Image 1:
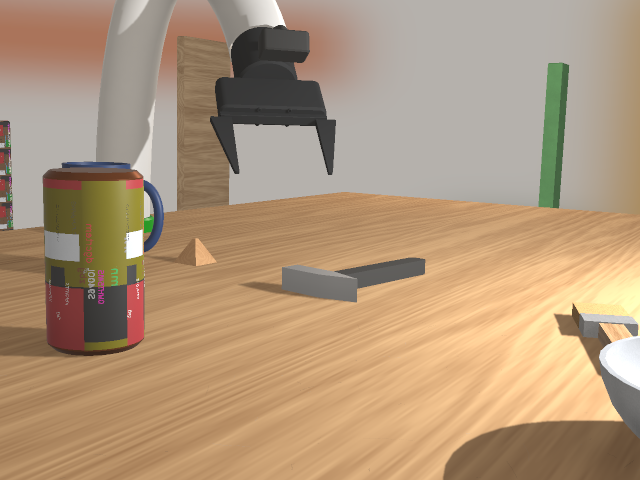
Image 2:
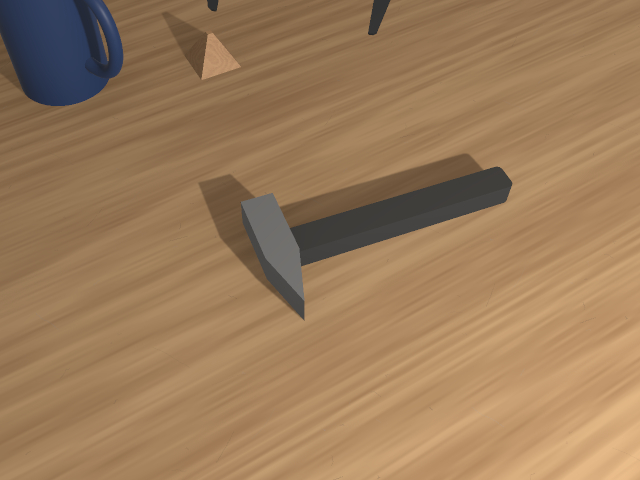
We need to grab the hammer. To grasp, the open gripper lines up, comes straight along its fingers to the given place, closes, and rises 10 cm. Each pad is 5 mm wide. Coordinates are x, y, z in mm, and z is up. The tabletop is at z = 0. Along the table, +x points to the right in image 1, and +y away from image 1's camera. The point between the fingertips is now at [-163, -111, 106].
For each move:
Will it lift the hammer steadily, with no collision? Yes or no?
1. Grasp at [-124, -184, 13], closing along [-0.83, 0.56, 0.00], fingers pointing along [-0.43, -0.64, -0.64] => Yes
